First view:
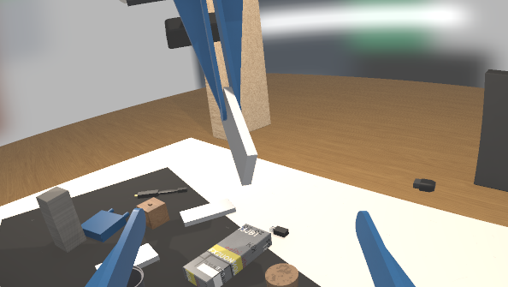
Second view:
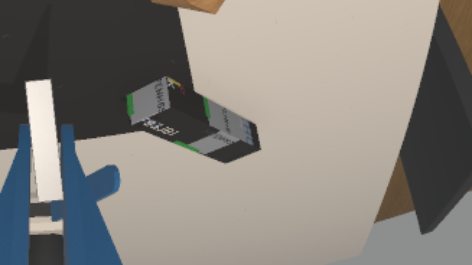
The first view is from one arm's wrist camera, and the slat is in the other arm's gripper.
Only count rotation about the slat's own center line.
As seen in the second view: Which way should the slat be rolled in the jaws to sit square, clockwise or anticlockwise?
clockwise

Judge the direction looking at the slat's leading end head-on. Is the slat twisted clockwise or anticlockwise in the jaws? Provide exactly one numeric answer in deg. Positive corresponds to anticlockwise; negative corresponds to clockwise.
-7

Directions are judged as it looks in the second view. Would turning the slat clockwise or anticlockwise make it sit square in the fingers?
clockwise
